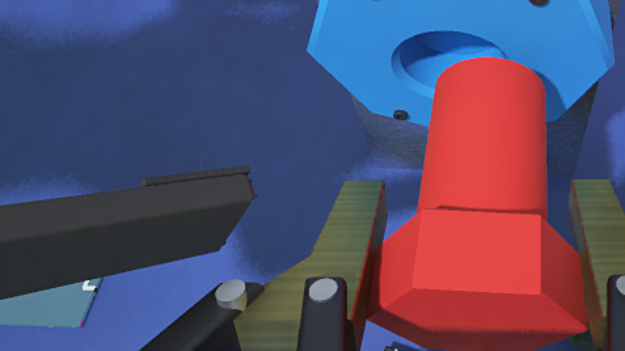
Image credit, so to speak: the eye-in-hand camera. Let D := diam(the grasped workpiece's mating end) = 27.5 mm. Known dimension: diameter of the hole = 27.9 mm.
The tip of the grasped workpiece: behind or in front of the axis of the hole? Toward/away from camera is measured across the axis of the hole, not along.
In front
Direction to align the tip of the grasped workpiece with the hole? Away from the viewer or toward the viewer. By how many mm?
Away, 3.7 mm
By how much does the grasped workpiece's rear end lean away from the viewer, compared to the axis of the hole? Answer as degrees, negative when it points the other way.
-5
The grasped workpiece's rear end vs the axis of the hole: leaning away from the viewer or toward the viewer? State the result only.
Toward
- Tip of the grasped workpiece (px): (490, 93)
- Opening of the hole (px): (451, 69)
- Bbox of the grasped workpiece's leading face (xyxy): [435, 57, 545, 125]
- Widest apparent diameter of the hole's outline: 106 px
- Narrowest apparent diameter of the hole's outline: 61 px
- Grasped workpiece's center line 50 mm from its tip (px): (477, 299)
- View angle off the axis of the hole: 55 degrees
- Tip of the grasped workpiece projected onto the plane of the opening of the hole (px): (492, 64)
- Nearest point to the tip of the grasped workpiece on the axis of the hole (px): (448, 98)
